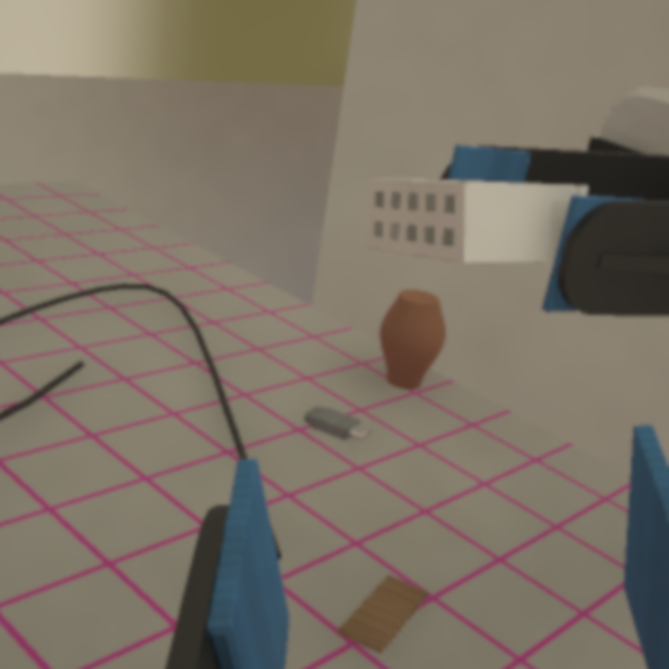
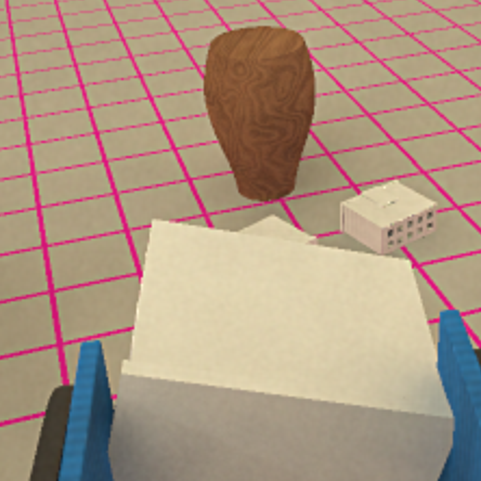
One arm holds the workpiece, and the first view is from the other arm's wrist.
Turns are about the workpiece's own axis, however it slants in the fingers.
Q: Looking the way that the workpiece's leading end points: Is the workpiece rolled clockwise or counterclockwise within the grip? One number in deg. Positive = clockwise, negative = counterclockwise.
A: 15

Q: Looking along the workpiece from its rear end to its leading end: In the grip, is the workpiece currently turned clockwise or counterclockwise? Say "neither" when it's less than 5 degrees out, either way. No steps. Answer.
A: Clockwise

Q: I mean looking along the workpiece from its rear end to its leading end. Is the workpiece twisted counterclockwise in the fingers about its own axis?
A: No

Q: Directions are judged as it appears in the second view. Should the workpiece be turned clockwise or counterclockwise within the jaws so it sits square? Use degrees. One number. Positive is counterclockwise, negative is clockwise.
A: 15
